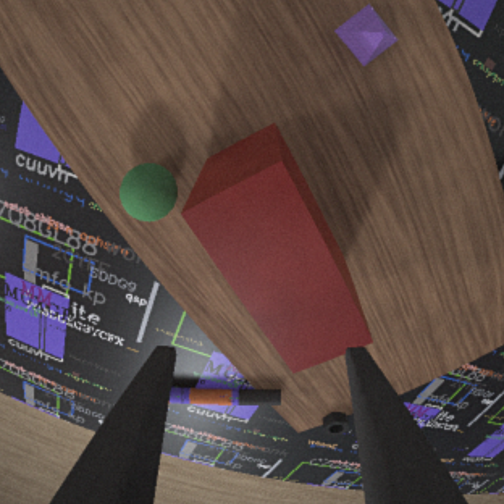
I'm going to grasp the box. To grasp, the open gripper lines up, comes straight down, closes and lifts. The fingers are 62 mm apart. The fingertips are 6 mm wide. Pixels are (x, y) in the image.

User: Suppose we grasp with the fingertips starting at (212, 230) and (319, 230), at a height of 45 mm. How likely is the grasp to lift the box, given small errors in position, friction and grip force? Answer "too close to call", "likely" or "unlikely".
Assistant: unlikely
